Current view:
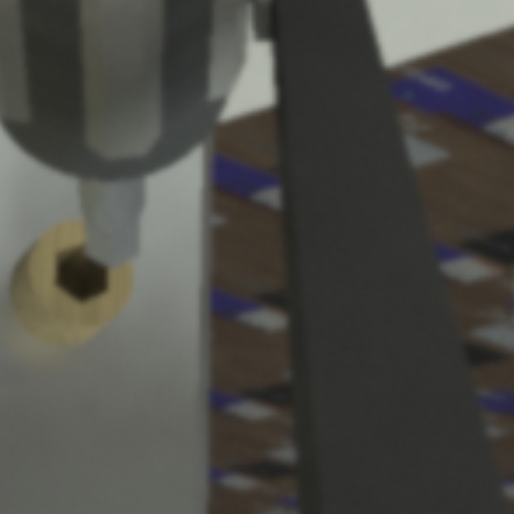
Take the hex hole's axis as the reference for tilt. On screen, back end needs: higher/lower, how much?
Lower, 5°

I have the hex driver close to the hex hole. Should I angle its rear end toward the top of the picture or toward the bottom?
Bottom

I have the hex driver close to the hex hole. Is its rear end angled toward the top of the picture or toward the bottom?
Top

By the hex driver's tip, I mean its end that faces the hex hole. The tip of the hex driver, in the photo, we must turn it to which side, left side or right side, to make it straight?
left
